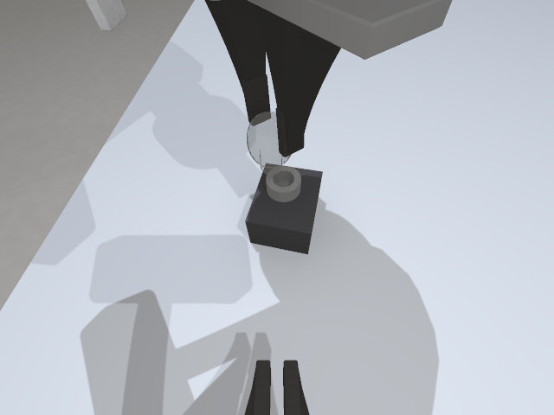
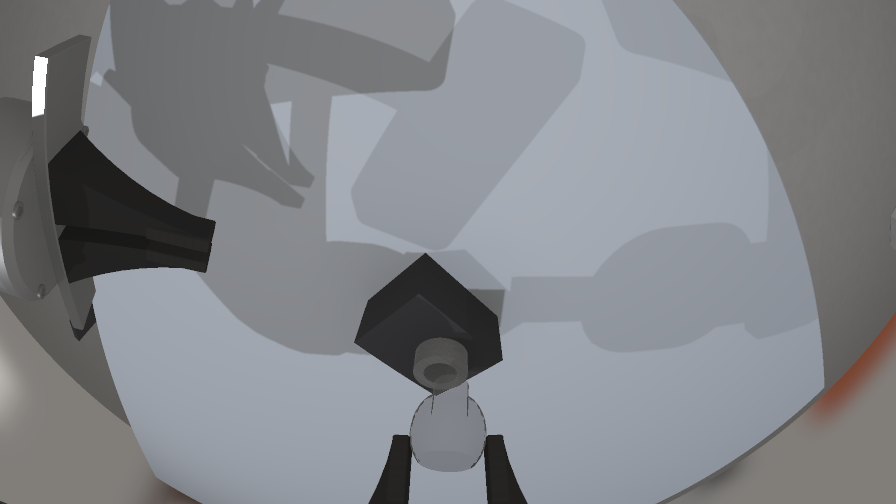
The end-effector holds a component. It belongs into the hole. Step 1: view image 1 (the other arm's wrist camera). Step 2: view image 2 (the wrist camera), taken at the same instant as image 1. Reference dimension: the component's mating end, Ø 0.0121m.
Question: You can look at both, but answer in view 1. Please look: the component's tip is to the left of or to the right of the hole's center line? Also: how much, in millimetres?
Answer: 7 mm left
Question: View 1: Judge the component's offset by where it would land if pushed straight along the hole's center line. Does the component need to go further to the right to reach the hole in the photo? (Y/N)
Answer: Y
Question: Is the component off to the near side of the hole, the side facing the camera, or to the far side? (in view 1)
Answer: far
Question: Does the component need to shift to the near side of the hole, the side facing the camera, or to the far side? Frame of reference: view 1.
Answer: near
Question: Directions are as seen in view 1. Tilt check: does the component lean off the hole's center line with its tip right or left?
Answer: Left
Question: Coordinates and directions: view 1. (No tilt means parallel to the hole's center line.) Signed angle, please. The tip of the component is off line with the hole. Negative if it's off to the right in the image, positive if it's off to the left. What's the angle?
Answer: 2°
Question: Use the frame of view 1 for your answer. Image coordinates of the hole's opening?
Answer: (283, 178)
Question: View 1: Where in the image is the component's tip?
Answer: (271, 167)
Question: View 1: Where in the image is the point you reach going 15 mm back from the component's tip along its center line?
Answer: (270, 147)
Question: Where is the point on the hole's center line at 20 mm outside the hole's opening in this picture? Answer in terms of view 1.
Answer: (283, 153)
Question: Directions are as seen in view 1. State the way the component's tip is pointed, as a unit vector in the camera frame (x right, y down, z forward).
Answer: [0.00, 0.56, 0.83]
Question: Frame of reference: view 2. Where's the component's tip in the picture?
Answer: (451, 384)
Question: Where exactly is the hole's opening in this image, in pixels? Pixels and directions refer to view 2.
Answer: (440, 373)
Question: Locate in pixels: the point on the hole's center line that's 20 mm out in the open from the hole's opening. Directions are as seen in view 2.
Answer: (437, 418)
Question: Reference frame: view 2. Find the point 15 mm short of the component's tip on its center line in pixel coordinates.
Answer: (449, 420)
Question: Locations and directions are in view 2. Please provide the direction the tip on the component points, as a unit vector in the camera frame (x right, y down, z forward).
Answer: [0.06, -0.53, 0.84]
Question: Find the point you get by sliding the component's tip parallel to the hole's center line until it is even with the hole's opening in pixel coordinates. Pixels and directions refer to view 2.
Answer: (452, 365)
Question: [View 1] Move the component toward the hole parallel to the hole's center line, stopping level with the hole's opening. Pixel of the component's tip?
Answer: (272, 177)
